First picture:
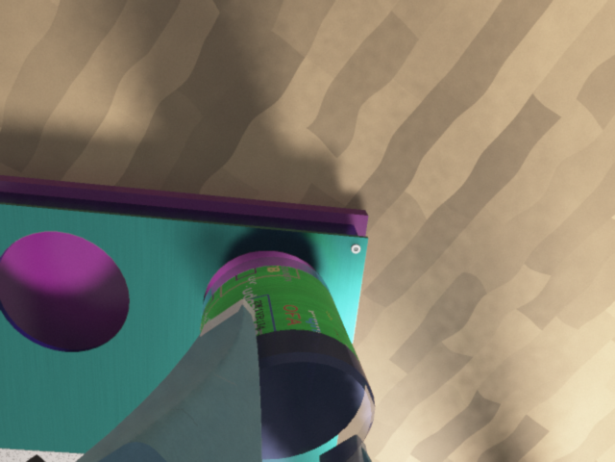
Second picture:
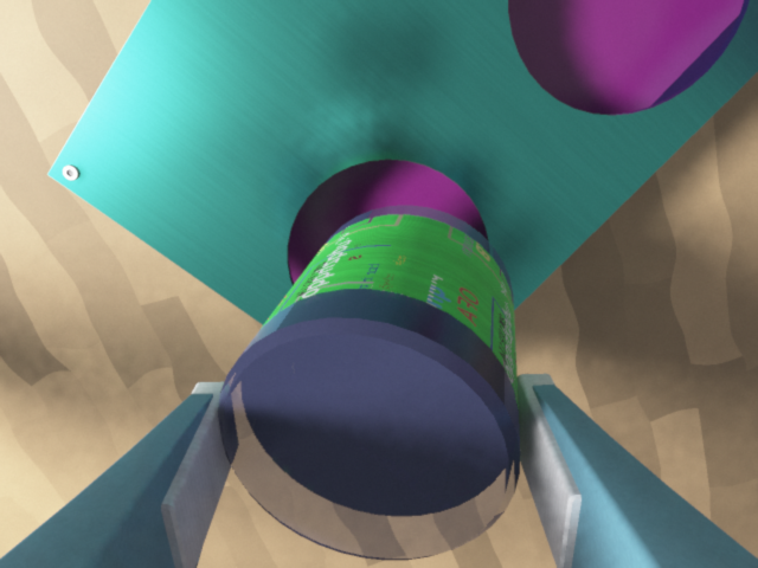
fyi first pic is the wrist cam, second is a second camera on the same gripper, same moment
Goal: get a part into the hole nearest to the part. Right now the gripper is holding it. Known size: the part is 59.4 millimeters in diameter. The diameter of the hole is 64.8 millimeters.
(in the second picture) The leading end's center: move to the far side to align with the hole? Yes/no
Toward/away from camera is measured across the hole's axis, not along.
No
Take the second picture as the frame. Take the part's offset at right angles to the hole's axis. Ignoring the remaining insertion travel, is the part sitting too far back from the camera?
Yes.
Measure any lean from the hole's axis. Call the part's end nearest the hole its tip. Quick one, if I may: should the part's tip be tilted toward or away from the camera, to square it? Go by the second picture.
Away
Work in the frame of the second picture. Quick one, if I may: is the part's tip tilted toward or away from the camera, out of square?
Toward
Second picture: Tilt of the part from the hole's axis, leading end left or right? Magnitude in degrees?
Right, 10.9°
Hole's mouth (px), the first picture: (267, 311)
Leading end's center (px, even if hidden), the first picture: (268, 312)
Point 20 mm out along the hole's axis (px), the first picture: (265, 333)
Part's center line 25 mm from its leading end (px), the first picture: (274, 347)
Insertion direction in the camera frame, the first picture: [-0.02, -0.31, 0.95]
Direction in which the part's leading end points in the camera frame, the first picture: [-0.18, -0.41, 0.89]
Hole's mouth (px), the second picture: (388, 261)
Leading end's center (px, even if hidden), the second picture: (410, 299)
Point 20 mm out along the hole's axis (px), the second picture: (388, 285)
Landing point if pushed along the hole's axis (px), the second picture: (407, 278)
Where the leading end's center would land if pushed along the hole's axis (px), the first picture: (270, 296)
